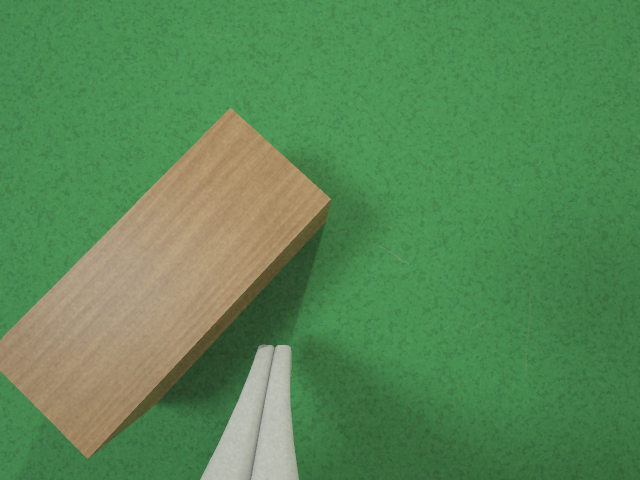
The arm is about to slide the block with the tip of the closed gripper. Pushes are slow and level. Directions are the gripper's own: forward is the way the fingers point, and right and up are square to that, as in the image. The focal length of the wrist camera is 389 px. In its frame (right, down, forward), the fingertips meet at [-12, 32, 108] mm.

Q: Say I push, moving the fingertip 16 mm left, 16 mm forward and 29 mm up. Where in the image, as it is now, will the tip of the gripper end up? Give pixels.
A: [224, 235]

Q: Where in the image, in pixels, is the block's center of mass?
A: [187, 275]

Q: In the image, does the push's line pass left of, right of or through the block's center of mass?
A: Right of it

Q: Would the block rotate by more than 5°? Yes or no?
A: Yes
